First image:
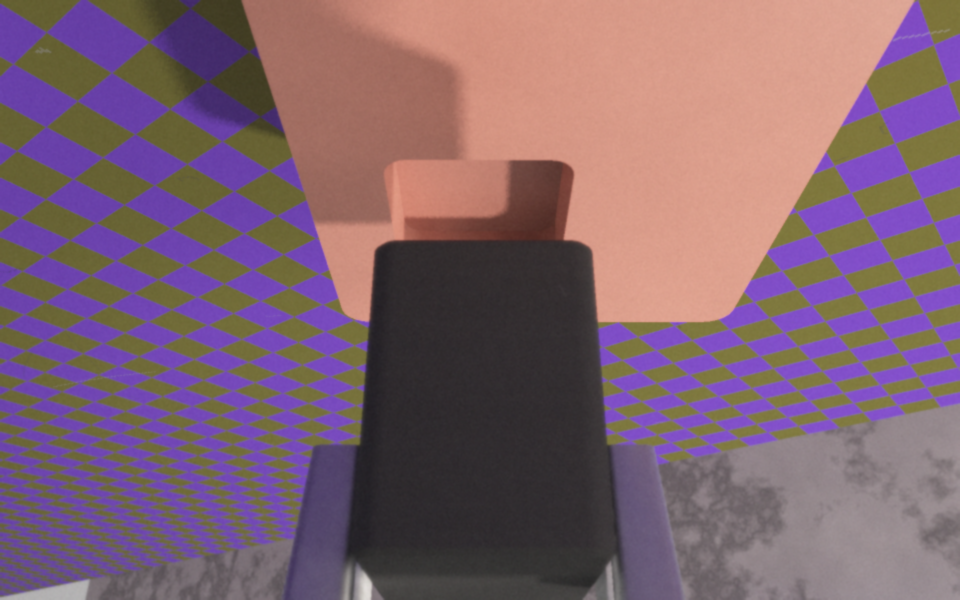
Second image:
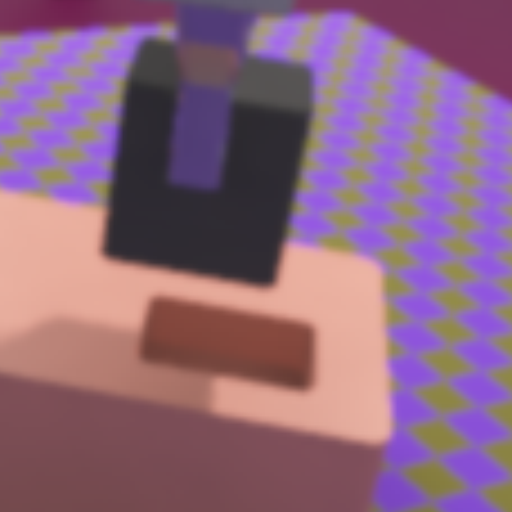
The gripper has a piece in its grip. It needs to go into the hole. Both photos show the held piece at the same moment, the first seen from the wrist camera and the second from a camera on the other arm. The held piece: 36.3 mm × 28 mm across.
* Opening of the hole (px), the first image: [479, 230]
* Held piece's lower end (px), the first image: [483, 305]
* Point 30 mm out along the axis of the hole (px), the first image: [478, 395]
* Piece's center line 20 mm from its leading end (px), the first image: [483, 438]
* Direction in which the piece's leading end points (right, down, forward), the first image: [0.00, -0.88, 0.48]
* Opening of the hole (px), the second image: [228, 341]
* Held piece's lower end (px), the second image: [192, 245]
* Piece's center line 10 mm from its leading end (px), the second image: [200, 202]
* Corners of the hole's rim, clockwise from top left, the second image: [150, 292], [316, 323], [315, 395], [133, 360]
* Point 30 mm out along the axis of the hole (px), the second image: [253, 216]
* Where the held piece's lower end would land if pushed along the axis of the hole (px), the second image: [177, 330]
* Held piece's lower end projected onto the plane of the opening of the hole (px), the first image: [483, 190]

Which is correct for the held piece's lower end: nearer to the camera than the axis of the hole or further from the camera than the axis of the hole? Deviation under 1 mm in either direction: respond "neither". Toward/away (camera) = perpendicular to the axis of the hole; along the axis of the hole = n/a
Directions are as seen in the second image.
neither

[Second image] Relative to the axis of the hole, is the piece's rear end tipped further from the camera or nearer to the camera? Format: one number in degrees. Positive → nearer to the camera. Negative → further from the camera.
0.0

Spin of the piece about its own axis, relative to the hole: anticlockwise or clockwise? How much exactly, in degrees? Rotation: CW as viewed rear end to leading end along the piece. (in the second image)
0.1 degrees anticlockwise

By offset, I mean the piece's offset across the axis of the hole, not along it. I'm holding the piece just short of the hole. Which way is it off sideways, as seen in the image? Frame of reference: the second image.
Left.

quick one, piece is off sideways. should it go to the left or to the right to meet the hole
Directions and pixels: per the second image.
to the right

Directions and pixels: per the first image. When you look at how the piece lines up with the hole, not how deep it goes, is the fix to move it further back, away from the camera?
Yes
